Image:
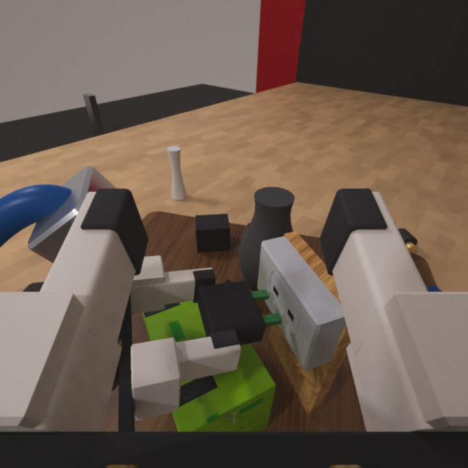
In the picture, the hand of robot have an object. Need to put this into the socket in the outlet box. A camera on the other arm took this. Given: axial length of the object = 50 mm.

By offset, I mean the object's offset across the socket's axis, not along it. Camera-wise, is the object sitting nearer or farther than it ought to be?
farther
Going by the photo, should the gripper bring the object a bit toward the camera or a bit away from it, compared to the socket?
A bit toward the camera, 3.9 mm.
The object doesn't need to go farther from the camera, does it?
No, it doesn't.
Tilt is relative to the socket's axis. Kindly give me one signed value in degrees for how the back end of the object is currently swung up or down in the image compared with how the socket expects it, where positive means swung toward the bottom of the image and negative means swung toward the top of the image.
-7°
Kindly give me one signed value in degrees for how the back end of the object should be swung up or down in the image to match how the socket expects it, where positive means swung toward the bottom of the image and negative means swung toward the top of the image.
+7°
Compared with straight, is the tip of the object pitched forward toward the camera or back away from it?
The tip is pitched back away from the camera.
